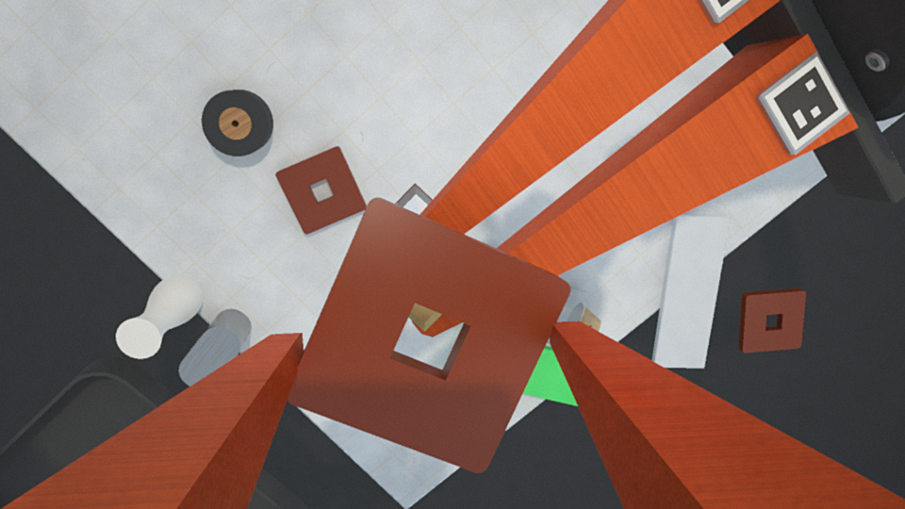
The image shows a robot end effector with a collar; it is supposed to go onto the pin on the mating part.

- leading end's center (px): x=427, y=333
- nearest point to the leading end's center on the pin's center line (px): x=425, y=326
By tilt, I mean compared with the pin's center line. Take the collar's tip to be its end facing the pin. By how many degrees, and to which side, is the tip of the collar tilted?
3° to the left
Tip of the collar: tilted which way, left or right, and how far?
3° to the left
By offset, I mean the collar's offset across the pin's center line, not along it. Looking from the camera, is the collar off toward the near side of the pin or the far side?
Far side
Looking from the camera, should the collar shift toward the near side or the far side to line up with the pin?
Near side
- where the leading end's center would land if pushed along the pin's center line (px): x=426, y=314
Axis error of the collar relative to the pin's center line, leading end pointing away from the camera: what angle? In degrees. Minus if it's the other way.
7
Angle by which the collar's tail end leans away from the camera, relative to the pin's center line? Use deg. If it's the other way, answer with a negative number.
-7
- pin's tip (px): x=424, y=307
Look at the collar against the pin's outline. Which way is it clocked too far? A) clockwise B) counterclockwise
B
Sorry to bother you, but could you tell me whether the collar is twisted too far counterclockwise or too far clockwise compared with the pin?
Counterclockwise
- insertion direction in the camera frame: [-0.07, -0.28, 0.96]
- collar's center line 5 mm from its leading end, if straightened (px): x=428, y=342
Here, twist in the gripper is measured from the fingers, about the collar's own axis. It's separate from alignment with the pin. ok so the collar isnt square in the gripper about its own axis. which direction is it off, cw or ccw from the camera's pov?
cw
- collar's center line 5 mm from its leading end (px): x=429, y=340
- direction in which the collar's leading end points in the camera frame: [-0.12, -0.16, 0.98]
